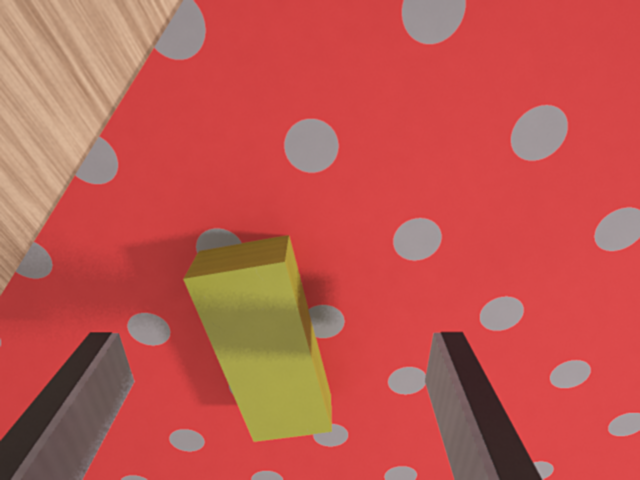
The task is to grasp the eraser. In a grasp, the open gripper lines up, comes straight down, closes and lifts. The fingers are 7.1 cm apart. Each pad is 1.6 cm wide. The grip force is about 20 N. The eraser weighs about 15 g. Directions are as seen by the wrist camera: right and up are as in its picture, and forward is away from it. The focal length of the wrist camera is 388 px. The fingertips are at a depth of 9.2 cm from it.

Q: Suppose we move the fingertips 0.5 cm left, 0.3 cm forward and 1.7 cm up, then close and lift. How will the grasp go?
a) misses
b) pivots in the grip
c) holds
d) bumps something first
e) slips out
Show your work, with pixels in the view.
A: Open fingertips: (113, 282) and (403, 282)
Their height above the table: 0.9 cm
Way in: clear.
The fingers overlap it by 0.4 cm from their tips.
Width at the pads: 2.5 cm
Once gripped, the pads press on it head-on.
Weight: about 15 g
Center of mass: (269, 347), 2.4 cm horizontally from the middle of where it's gripped
The pads can hold that.
Answer: c
